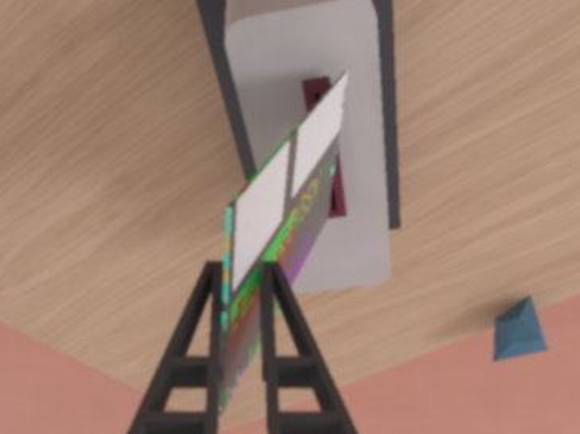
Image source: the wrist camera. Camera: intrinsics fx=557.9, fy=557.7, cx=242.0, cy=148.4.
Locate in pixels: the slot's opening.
(327, 158)
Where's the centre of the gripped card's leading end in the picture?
(335, 149)
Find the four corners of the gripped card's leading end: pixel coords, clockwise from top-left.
(344, 74), (347, 75), (327, 216), (325, 215)
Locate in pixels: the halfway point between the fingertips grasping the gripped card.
(242, 271)
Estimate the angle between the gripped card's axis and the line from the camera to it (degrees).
28°
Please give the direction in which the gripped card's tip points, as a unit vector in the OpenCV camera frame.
[0.40, -0.40, 0.83]
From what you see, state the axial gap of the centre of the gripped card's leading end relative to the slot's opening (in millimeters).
7.3 mm
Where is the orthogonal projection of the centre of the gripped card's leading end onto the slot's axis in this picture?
(329, 172)
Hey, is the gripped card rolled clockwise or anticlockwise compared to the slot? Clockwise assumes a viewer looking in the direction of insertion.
Clockwise
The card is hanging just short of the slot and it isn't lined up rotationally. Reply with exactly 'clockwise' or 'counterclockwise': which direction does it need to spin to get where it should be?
counterclockwise
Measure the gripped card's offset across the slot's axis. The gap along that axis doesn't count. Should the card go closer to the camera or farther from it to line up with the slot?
Farther
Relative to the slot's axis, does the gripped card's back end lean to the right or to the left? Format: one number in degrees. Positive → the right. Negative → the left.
-19
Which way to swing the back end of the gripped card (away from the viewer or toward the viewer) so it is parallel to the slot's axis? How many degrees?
Away, 19°
